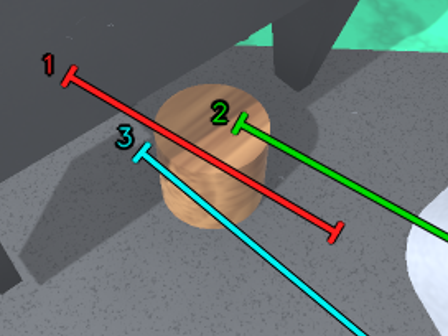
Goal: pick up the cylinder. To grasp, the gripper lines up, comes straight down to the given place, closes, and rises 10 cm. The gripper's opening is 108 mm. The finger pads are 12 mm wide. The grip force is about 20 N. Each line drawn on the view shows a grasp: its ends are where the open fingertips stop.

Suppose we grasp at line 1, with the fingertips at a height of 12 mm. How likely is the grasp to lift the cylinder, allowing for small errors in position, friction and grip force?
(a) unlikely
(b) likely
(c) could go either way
b
